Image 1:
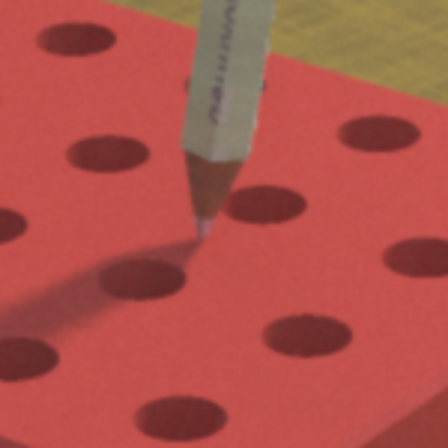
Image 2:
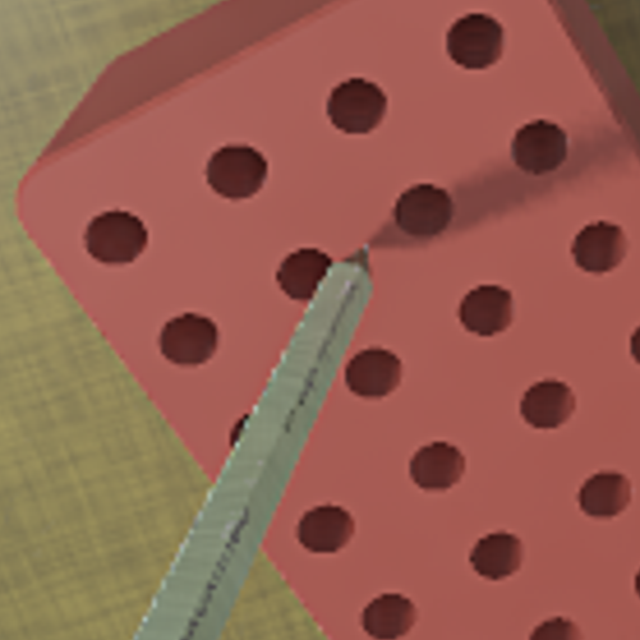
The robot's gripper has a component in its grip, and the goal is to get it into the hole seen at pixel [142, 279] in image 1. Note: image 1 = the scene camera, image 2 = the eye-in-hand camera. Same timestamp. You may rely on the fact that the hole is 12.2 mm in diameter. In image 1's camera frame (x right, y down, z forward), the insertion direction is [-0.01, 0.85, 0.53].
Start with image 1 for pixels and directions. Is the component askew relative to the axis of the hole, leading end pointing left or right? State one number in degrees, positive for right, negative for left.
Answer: -9
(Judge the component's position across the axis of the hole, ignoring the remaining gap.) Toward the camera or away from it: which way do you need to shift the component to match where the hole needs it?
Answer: Toward
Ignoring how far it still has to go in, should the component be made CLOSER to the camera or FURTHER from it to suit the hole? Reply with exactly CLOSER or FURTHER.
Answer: CLOSER
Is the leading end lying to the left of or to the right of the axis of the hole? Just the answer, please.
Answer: Right
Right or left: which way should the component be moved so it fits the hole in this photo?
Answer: left
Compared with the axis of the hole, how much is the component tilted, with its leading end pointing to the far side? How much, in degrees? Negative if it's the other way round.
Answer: 0
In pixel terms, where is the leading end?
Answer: [201, 237]
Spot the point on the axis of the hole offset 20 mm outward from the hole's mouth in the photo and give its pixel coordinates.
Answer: [137, 145]
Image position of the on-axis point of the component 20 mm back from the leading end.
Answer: [222, 105]
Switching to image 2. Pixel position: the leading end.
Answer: [365, 247]
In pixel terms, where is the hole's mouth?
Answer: [423, 211]
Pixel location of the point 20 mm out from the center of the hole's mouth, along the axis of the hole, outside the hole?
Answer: [418, 269]
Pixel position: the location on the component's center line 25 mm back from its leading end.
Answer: [331, 318]
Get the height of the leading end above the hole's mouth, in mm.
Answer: 0
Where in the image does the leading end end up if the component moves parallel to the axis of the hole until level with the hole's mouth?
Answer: [365, 246]
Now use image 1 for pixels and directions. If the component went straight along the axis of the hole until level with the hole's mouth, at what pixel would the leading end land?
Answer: [201, 239]
